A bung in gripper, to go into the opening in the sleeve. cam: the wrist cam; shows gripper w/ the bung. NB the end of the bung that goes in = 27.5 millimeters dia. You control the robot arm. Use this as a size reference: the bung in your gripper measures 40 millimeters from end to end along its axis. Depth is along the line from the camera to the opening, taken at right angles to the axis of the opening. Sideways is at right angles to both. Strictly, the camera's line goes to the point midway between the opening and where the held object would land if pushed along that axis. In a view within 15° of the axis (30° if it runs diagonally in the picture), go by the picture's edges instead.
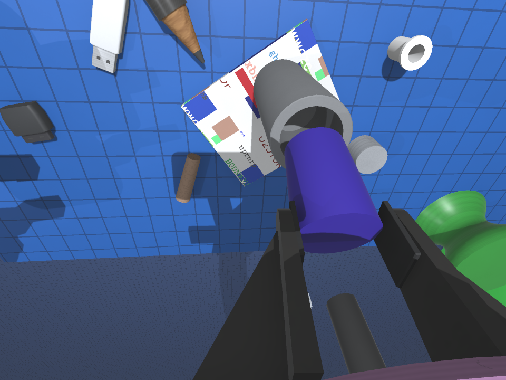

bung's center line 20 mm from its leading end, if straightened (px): (329, 176)
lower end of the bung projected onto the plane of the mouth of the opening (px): (309, 143)
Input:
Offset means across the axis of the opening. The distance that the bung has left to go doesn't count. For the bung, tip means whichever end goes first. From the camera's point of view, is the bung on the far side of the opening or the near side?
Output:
The far side
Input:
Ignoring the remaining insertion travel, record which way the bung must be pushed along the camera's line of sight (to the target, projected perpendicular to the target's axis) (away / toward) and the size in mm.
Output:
Toward, 2 mm
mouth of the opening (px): (311, 138)
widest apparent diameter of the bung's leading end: 61 px
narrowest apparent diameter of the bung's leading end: 40 px
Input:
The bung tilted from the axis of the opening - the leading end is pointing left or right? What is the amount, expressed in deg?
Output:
11 degrees right
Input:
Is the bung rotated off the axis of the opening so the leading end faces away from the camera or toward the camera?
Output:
toward
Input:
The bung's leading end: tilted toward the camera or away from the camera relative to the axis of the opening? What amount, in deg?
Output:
13 degrees toward
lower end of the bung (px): (313, 150)
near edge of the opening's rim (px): (296, 112)
